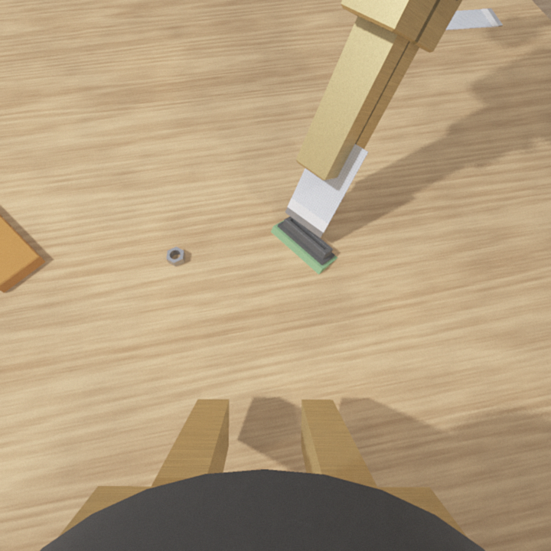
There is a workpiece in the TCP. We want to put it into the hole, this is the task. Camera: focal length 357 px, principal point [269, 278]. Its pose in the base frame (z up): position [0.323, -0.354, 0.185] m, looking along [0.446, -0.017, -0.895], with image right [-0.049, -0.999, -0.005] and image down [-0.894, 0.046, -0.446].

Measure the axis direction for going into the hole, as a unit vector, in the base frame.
[-0.18, 0.21, -0.96]
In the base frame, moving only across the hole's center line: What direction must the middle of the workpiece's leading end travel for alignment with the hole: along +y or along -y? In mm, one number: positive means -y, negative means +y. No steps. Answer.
4
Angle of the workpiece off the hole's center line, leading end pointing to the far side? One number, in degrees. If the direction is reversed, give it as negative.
-14
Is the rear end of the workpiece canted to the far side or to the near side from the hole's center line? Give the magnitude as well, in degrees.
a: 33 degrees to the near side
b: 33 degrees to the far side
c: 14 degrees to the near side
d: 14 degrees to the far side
d
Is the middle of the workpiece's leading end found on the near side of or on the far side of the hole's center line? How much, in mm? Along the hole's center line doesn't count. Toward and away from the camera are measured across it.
3 mm to the far side
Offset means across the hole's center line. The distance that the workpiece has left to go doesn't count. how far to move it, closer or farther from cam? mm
closer, 3 mm
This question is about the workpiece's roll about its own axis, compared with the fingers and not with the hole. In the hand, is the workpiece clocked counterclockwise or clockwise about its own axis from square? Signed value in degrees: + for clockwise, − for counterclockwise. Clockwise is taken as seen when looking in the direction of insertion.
-4
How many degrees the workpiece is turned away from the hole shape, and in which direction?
5° counterclockwise
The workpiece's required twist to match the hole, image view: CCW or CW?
CW
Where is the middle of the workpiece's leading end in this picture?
[302, 224]
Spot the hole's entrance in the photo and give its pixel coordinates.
[308, 233]
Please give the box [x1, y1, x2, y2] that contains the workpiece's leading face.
[285, 212, 320, 237]
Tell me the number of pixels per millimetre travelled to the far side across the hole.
1.1
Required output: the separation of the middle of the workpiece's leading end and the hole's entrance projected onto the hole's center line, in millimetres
2
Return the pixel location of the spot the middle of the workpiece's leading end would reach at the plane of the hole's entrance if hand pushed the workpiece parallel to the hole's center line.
[301, 227]
